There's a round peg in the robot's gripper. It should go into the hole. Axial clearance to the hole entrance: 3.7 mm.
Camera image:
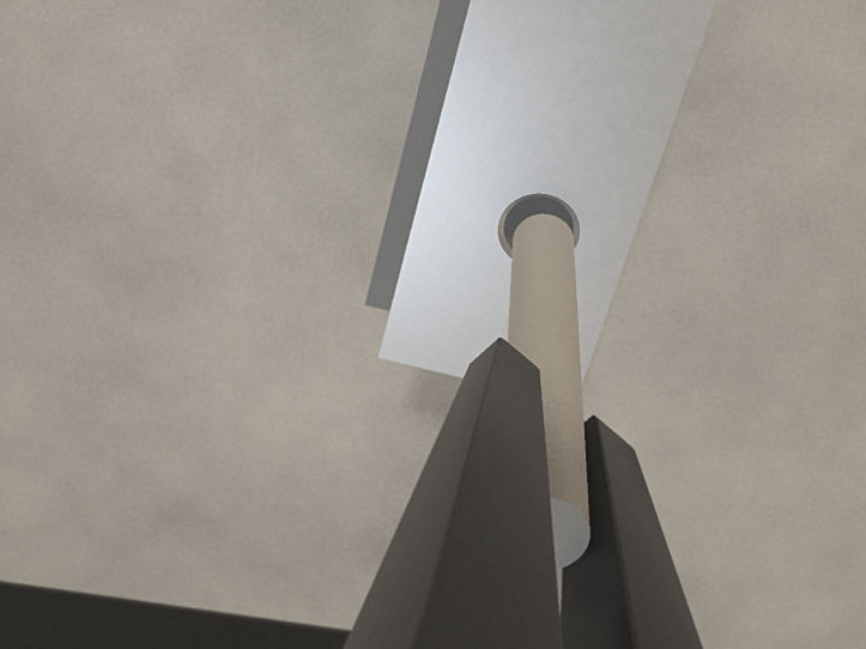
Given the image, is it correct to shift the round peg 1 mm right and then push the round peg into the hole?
Not yet. That move goes the wrong way. Move the round peg 1 mm left. Then guide it straight in.
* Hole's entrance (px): (538, 231)
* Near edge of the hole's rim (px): (538, 199)
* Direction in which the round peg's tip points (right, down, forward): [0.01, -0.42, 0.91]
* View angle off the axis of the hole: 25 deg
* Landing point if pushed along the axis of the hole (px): (543, 232)
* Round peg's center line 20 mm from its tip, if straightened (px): (543, 299)
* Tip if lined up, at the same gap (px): (538, 240)
